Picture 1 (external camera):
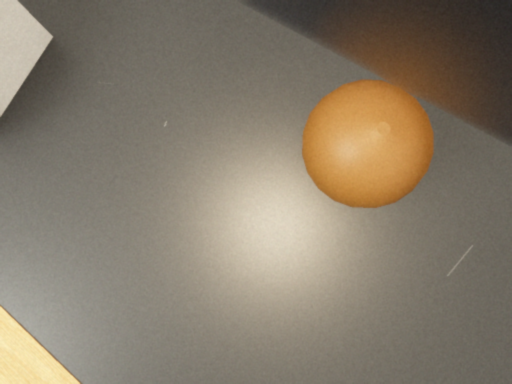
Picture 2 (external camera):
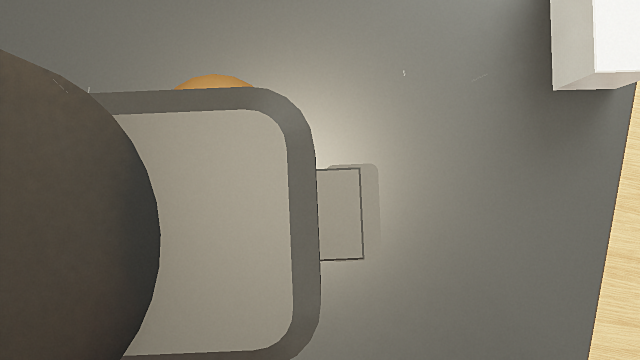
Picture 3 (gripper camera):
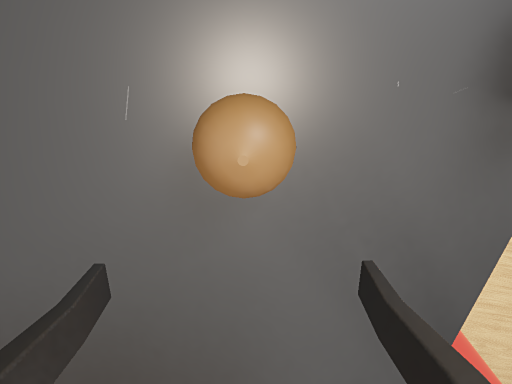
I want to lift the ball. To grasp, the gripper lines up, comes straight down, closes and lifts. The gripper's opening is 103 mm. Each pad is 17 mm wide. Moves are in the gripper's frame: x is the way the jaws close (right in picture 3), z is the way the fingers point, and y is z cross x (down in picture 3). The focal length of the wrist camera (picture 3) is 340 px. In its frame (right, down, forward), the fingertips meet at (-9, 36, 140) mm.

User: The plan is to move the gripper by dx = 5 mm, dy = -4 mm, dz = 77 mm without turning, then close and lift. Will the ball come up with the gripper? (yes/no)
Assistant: no
